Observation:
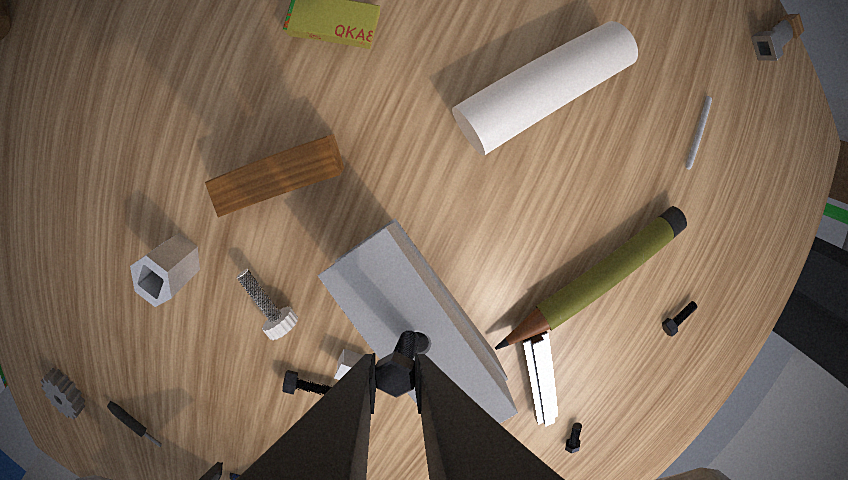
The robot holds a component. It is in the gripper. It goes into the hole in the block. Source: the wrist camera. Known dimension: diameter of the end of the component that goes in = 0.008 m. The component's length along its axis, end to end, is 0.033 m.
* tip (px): (409, 338)
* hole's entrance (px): (417, 343)
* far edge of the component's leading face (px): (408, 347)
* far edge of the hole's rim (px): (415, 353)
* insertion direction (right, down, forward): [0.02, -0.11, 0.99]
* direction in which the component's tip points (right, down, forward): [0.13, -0.15, 0.98]
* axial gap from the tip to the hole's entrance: 1 mm
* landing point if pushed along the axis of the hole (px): (410, 337)
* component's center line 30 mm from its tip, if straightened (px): (404, 373)
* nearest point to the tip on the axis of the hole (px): (417, 344)
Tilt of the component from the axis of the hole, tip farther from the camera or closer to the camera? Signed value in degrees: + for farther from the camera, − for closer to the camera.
-3
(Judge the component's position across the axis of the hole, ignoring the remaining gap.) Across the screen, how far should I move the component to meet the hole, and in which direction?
3 mm to the right
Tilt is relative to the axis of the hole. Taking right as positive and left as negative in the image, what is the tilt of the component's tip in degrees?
6°
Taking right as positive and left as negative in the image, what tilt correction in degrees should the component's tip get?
-6°
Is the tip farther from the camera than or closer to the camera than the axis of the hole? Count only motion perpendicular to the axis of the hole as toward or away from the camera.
closer
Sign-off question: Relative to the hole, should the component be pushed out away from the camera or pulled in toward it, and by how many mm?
Out away from the camera, 2 mm
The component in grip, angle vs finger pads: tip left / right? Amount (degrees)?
right, 12 degrees
